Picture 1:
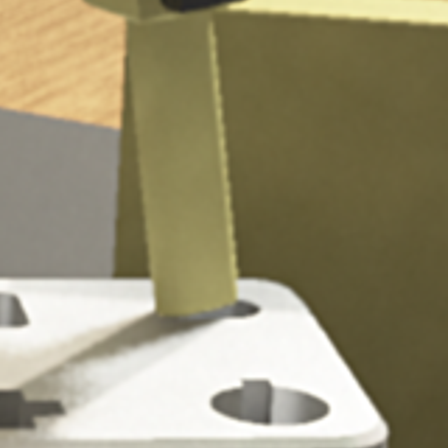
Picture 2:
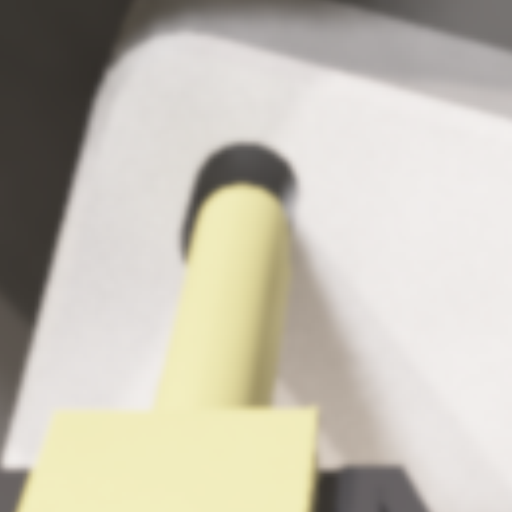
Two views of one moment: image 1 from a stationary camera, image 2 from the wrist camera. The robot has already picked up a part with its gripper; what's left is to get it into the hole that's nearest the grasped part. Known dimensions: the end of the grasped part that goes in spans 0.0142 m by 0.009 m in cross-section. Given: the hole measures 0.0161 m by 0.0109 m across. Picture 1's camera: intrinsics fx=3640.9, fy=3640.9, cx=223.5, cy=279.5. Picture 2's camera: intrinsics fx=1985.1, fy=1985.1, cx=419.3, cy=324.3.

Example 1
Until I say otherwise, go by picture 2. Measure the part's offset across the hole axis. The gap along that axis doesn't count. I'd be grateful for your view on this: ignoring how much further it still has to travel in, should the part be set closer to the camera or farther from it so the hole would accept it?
closer

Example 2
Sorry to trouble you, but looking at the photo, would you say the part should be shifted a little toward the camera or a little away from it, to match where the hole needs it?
toward

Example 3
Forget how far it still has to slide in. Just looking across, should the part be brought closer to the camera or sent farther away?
closer

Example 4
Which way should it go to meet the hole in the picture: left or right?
Left

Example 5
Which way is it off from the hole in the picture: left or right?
Right

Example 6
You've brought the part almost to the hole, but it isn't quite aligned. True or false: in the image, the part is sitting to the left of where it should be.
False

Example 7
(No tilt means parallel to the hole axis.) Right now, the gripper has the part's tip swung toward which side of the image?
Right

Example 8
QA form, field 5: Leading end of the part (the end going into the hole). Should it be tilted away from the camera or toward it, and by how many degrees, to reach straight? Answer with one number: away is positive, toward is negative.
8°

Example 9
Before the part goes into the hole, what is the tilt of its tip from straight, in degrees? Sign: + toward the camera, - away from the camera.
+8°

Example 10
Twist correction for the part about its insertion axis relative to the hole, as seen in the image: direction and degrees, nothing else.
clockwise 18°
